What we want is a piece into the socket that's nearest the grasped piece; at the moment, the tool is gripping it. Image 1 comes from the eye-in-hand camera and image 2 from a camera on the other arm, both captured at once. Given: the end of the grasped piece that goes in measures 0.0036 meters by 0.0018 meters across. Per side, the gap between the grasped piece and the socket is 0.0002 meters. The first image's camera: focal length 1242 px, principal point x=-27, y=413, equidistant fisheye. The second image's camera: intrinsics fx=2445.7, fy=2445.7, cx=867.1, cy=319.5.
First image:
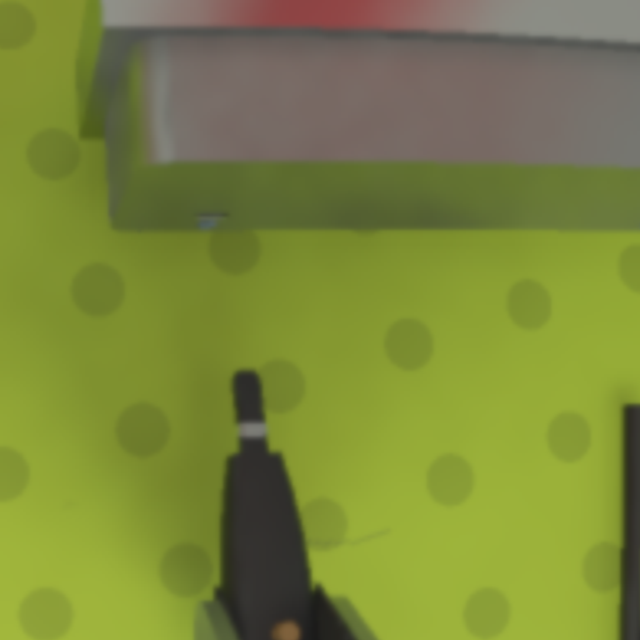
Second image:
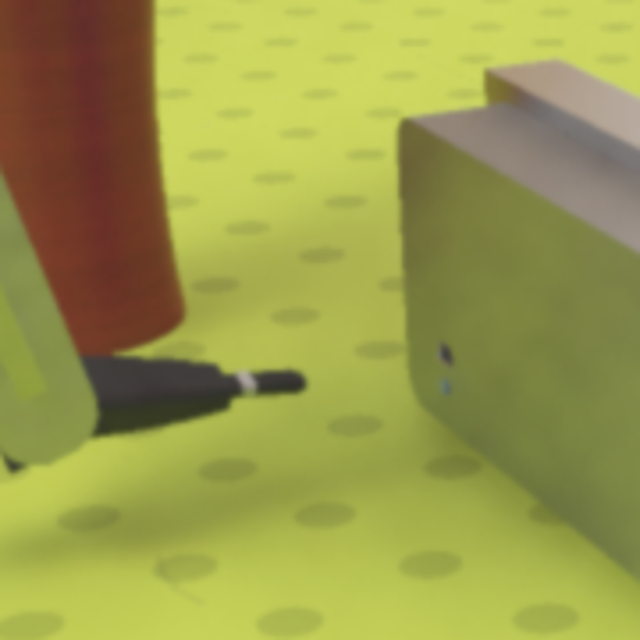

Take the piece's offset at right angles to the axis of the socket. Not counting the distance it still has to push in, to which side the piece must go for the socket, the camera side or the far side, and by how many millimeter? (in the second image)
To the far side, 3.0 mm.
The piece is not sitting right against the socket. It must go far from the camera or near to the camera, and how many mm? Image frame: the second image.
Far from the camera, by 3.0 mm.
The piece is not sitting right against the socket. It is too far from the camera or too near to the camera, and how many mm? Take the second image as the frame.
Too near to the camera, by 3.0 mm.
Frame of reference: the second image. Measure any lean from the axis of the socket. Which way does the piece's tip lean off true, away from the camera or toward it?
Away
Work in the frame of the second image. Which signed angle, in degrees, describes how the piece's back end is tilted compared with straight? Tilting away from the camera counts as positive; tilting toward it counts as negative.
-5°
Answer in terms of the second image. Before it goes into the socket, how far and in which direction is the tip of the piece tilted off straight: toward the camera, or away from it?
5° away from the camera
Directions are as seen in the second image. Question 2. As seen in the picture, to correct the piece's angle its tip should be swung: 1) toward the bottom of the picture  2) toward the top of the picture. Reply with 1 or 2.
2
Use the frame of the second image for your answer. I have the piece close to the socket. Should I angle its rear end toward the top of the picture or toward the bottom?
Bottom
